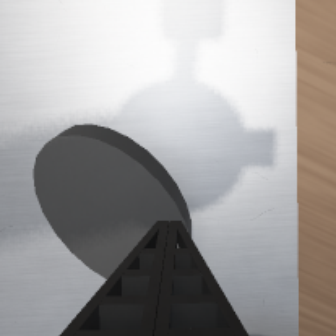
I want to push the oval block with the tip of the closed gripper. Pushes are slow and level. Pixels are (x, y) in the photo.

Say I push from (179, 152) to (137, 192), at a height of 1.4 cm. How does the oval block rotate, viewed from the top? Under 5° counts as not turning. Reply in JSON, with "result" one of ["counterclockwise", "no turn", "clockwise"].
{"result": "no turn"}
